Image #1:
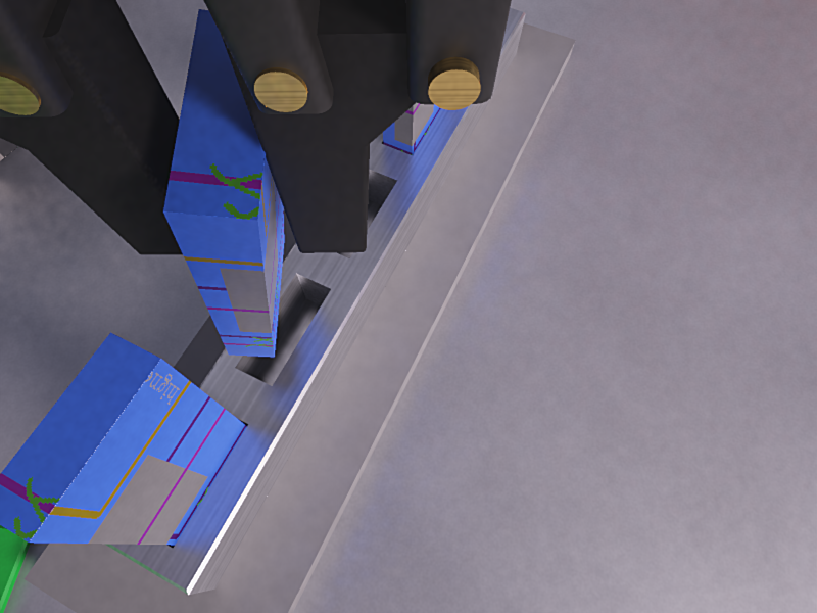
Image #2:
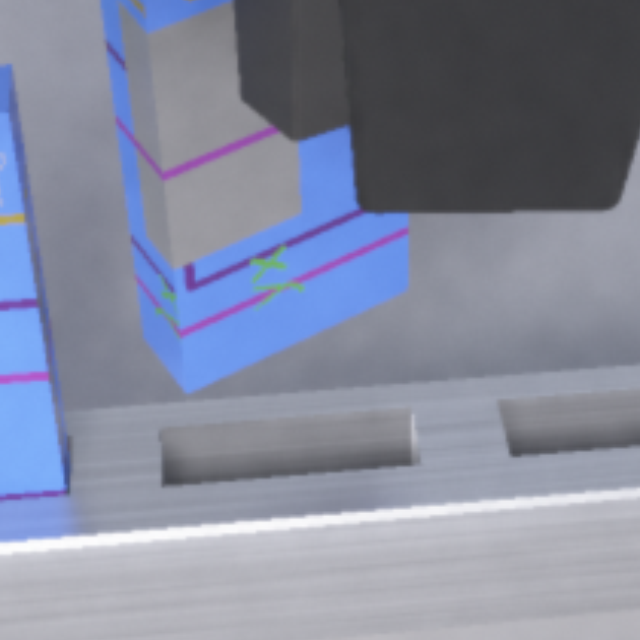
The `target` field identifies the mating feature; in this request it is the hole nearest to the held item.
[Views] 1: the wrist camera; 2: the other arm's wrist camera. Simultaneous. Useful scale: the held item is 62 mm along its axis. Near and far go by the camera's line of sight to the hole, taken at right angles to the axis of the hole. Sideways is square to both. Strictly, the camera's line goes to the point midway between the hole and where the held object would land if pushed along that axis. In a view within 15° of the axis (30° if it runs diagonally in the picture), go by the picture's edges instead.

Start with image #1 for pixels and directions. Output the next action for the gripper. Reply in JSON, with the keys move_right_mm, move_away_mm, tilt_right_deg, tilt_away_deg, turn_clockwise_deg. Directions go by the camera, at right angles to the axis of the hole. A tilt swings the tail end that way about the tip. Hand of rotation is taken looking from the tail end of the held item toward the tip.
{"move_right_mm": 1.9, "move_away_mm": -2.4, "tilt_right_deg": -7, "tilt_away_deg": 10, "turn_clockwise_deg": 27}
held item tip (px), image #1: [257, 295]
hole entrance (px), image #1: [284, 327]
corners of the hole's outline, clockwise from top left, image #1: [296, 273], [331, 289], [271, 386], [234, 367]
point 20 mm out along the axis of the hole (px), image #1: [266, 291]
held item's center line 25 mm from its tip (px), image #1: [249, 247]
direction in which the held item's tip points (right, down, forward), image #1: [-0.20, 0.34, 0.92]
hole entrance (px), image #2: [289, 446]
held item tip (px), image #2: [277, 313]
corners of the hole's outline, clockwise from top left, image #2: [160, 427], [410, 407], [421, 464], [162, 487]
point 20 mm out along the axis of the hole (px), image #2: [279, 297]
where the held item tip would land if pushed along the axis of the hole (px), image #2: [284, 429]
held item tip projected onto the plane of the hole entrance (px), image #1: [273, 322]

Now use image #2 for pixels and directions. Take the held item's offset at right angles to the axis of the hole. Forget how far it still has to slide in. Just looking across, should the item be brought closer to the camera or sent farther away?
closer
